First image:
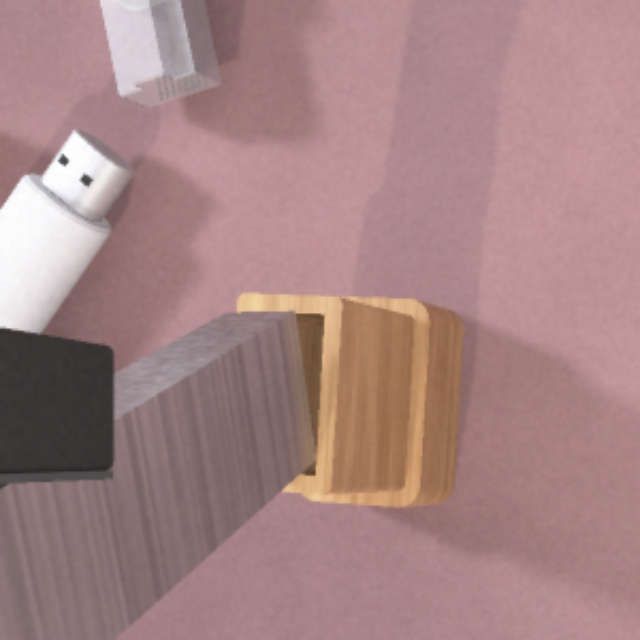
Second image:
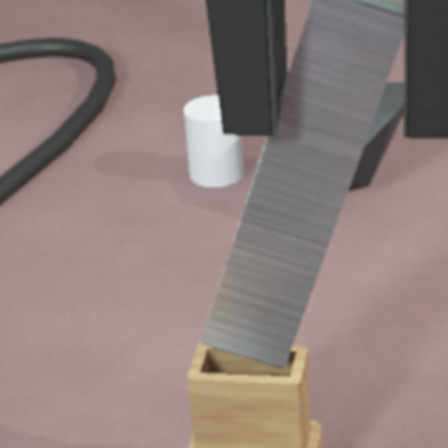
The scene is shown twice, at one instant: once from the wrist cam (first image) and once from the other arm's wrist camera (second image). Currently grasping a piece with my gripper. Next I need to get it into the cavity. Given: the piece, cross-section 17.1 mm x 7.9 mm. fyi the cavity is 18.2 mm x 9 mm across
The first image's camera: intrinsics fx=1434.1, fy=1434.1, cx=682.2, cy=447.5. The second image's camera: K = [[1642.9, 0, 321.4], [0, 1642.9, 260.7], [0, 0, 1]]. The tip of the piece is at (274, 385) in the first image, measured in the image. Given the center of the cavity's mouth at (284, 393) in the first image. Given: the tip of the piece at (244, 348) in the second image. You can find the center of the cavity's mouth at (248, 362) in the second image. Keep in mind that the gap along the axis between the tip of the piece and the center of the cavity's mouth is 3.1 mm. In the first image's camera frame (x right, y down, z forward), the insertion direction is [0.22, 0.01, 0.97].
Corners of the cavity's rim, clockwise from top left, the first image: (252, 311), (324, 314), (315, 475), (243, 471)
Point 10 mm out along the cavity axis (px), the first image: (237, 388)
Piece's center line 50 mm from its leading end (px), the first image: (22, 563)
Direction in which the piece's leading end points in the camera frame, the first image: [0.13, -0.32, 0.94]
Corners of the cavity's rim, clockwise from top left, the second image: (207, 347), (296, 351), (290, 377), (198, 373)
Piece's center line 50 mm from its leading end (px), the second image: (320, 124)
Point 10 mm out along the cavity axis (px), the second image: (245, 320)
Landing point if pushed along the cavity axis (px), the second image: (245, 361)
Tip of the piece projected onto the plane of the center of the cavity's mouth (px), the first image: (287, 387)

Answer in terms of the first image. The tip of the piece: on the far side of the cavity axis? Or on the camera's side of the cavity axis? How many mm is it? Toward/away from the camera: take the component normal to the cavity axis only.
0 mm

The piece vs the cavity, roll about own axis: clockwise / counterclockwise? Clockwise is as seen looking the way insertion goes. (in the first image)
Counterclockwise

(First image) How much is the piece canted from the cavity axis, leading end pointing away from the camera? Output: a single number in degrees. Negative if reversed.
+7

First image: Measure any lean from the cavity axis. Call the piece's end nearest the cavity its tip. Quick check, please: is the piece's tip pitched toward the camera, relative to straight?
No

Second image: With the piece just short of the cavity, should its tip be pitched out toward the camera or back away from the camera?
Back away from the camera

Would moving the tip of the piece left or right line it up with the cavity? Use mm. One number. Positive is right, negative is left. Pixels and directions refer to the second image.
+1

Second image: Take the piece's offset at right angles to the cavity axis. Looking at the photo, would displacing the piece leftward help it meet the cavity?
No
